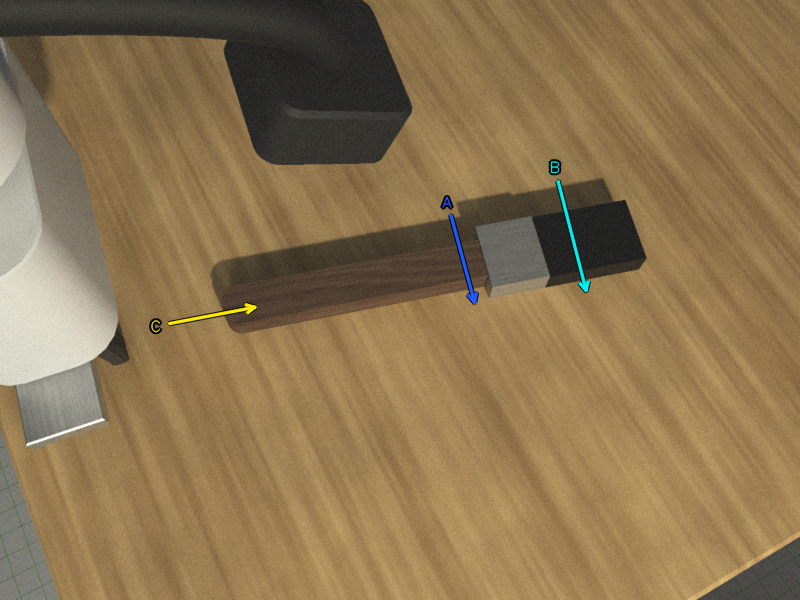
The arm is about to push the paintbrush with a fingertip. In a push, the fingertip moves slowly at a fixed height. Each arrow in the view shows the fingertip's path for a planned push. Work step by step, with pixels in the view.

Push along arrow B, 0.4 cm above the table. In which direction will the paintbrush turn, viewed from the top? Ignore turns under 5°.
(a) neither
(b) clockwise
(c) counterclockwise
Center of mass: (458, 267)
Path: (558, 181) to (586, 290)
Looking along the push, its line passes 5.5 cm left of the center of mass.
Pushing on the left turns it clockwise.
Answer: b
